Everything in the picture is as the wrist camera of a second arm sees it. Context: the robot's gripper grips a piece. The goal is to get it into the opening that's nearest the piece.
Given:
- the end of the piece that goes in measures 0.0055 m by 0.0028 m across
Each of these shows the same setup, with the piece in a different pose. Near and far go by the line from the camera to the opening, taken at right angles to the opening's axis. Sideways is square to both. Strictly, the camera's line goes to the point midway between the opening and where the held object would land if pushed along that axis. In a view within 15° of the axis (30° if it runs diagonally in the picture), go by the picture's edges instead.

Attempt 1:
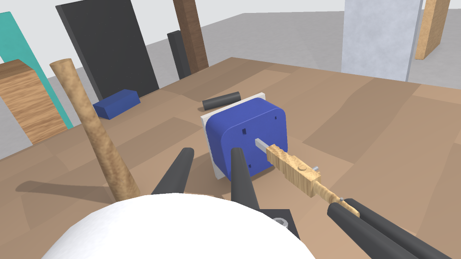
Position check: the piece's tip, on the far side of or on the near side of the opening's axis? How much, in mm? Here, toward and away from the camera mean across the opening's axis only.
0.0 mm

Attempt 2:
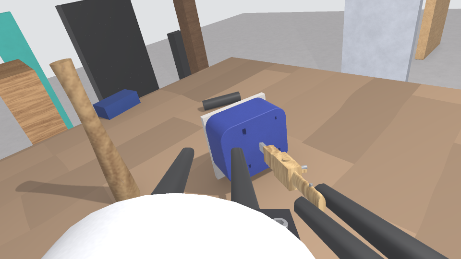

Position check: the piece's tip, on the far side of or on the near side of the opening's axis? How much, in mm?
far side, 3.8 mm

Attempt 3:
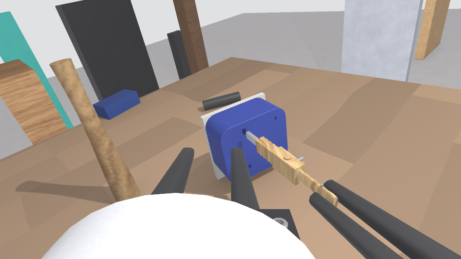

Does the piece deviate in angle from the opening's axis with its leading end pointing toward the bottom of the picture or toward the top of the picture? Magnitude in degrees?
0°

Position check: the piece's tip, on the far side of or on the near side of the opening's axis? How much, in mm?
near side, 0.1 mm

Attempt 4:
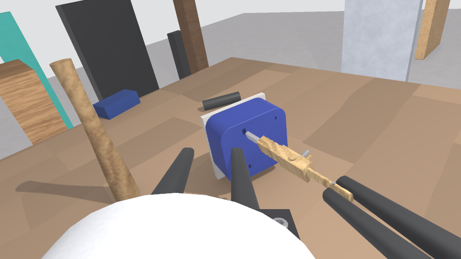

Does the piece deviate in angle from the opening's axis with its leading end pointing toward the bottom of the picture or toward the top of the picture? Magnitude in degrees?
down, 4°

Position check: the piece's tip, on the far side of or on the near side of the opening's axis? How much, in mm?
near side, 4.1 mm

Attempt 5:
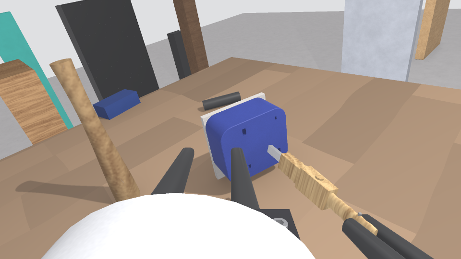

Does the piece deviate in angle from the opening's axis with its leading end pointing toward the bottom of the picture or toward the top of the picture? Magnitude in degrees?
up, 2°

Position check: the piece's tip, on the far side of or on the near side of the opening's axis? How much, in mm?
far side, 4.0 mm

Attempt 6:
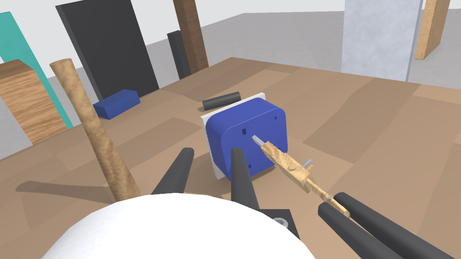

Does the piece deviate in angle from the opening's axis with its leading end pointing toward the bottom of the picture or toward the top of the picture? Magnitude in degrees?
up, 2°

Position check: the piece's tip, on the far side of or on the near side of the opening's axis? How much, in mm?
near side, 1.0 mm

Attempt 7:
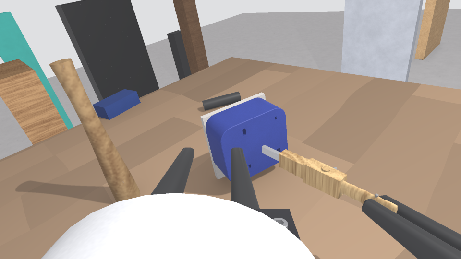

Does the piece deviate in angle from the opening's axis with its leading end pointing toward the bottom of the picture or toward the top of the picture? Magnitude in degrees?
down, 10°

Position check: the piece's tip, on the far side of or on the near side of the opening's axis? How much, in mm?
near side, 0.2 mm

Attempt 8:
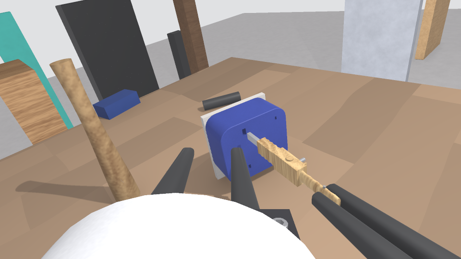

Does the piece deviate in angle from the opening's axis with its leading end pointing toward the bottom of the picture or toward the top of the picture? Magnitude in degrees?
0°

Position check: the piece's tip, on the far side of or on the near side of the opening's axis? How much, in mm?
0.0 mm
